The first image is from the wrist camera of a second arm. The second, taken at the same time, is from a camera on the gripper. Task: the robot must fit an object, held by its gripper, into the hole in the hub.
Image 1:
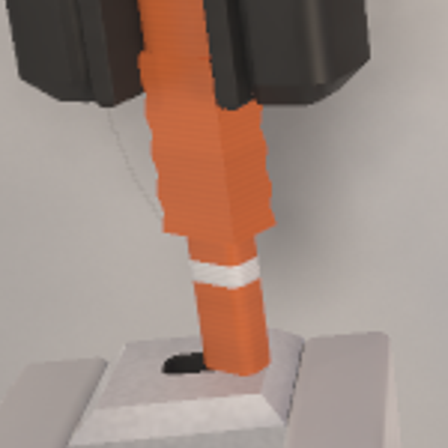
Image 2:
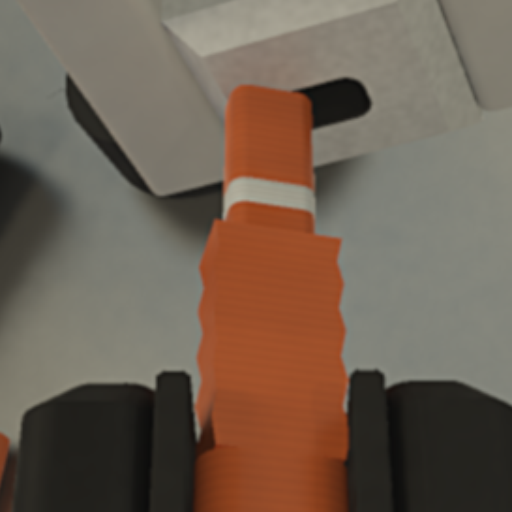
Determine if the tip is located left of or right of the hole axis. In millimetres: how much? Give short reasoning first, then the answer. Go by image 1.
Tip at (238, 364), hole at (200, 362)
Gap along the axis ≈ 0.2 mm
Pushed straight in, it lands at (238, 366)
Its miss has a component of 37.0 px right
Scale that way ≈ 12.59 px/mm
Offset = 37.0 / 12.59 = 2.9 mm
Answer: Right, 2.9 mm
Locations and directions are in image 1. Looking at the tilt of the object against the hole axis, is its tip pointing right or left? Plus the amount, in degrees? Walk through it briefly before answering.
Tip at (238, 364)
20 mm back along its center line: (206, 132)
If it were straight, that would be at (206, 132)
The difference has a component of 0.0 px left
At about 13.3 px/mm, that's 0.0 / 13.3 = 0.0 mm
Its tail end leans asin(0.0 / 20) = 0° that way
Answer: 0 degrees
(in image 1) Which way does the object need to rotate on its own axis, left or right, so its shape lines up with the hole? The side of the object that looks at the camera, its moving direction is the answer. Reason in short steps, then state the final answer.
Across its tip, its midline runs from (224, 372) to (251, 356)
Matched to the hole, that would run from (235, 373) to (240, 355)
So it's rolled about 35° left
Answer: Right
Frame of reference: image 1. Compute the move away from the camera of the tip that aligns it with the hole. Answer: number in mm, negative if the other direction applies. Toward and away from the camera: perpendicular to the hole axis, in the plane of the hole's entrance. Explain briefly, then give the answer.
Image 1: tip at (238, 364), hole at (200, 362)
Image 2: tip at (268, 104), hole at (323, 105)
Let g be the gap along the axis, d the offset away from image 1's camera, and s the offset to the right in image 1
s ≈ 2.9 mm
In image 1 it looks -0.7 mm out along the axis: 0.91 g + 0.41 d - 0.01 s = -0.7
In image 2 it looks -3.6 mm across the axis (right is positive): 0.48 d - 0.87 s = -3.6
Solving: g = 0.3 mm, d = -2.2 mm
Answer: 2.2
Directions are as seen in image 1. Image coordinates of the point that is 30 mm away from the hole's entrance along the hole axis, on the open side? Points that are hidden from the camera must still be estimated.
(148, 7)
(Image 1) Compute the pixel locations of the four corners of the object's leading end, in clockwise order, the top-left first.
(199, 367), (227, 351), (276, 361), (249, 378)
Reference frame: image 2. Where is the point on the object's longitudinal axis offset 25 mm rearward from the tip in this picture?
(271, 444)
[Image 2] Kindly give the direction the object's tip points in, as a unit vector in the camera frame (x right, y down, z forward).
[-0.01, -0.82, 0.57]
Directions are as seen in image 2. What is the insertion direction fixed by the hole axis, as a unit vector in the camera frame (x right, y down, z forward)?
[-0.01, -0.82, 0.57]
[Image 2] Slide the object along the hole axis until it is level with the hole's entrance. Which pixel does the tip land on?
(268, 103)
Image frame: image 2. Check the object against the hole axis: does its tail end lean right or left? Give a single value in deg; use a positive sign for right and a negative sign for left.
0
